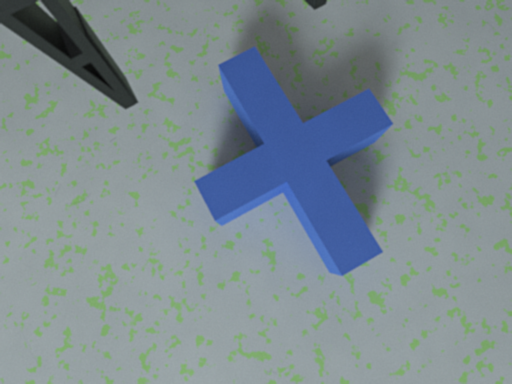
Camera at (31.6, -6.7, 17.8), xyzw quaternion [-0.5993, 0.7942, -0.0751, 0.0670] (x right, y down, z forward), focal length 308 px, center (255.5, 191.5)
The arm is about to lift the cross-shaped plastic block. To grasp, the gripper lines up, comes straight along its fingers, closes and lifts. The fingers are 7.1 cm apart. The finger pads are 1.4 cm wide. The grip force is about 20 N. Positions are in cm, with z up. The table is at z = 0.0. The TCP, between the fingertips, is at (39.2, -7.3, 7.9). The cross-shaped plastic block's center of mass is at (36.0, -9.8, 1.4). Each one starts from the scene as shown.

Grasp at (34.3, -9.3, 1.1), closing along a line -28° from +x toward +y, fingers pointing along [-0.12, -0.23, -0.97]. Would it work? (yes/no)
no

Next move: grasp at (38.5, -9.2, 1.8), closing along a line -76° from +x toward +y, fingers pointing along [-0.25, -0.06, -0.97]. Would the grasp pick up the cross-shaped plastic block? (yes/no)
yes

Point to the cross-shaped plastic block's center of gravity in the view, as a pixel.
(292, 160)

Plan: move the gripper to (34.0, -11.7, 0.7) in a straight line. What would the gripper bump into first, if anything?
The cross-shaped plastic block

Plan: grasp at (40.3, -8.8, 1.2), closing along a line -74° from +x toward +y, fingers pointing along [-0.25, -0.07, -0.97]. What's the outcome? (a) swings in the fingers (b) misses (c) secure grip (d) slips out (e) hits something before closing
c

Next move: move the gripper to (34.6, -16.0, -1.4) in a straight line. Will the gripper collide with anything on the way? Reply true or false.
true

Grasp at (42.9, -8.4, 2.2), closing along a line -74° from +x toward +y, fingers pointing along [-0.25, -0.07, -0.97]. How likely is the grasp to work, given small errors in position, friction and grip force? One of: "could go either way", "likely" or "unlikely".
could go either way

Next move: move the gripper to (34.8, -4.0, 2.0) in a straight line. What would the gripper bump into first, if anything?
The cross-shaped plastic block

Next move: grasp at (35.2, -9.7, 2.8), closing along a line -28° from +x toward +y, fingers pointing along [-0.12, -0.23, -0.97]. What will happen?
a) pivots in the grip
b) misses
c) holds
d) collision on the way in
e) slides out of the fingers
e

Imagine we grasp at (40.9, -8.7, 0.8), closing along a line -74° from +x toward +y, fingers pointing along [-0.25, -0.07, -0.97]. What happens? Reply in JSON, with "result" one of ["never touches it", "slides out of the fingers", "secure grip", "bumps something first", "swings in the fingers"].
{"result": "secure grip"}
